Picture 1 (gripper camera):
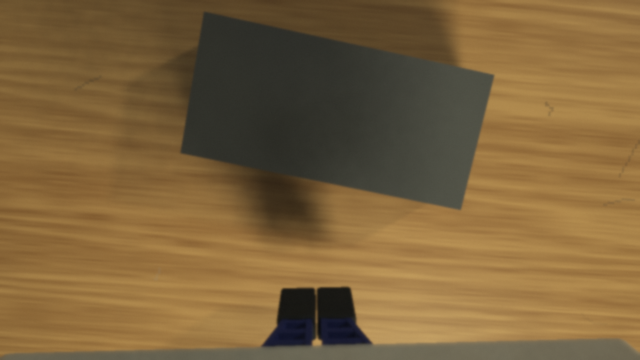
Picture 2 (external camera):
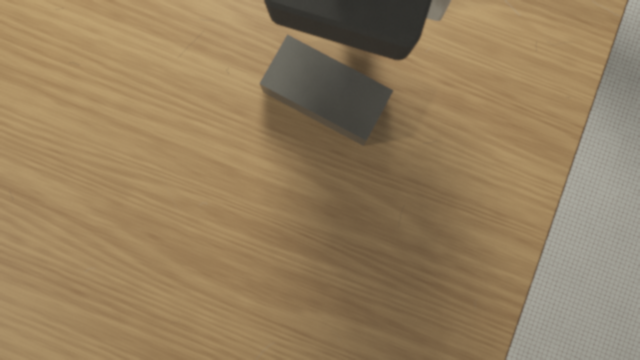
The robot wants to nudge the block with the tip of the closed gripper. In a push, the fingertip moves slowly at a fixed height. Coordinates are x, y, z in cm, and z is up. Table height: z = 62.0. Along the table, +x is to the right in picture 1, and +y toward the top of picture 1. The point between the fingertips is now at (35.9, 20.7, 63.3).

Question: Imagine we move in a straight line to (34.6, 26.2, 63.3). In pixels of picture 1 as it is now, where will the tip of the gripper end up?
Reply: (267, 99)

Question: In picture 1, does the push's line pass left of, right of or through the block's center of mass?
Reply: Left of it

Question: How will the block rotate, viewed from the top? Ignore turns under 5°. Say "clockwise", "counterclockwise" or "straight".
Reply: clockwise

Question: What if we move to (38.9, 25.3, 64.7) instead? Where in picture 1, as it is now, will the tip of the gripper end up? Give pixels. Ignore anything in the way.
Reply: (443, 136)

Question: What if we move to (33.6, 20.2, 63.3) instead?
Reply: (233, 314)

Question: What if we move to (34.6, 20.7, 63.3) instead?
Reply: (269, 298)
